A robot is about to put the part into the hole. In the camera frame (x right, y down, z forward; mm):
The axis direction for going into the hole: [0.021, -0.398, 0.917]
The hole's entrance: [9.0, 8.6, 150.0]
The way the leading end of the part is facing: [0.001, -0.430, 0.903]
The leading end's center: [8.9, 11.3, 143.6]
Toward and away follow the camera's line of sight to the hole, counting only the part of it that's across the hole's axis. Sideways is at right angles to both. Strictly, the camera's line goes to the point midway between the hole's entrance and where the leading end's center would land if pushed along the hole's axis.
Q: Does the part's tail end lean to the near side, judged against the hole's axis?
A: No
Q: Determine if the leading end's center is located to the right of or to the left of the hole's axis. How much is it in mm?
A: 0.1 mm right
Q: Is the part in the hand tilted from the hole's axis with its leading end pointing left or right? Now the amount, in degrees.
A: 1 degree left
